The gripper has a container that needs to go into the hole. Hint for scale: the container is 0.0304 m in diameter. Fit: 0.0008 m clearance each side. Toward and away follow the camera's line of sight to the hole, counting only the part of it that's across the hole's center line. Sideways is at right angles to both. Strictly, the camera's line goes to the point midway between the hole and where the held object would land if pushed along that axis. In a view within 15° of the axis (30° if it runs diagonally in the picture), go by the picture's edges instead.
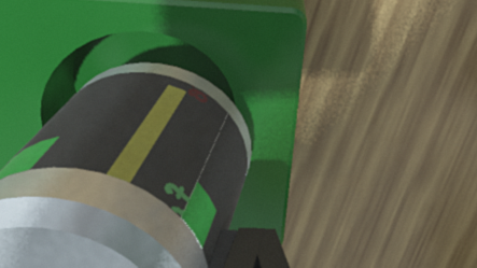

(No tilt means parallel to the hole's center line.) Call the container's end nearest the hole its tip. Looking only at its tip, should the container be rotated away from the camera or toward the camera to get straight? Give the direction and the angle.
Away from the camera, 7.4°
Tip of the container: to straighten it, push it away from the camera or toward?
Away
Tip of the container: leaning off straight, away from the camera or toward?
Toward
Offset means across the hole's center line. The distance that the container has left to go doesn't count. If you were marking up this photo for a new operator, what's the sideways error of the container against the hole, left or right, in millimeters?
Right, 5 mm
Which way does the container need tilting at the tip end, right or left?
Left
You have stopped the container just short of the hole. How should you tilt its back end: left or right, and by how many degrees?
Right, 7.9°
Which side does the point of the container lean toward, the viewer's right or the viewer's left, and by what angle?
The viewer's right, 7.9°
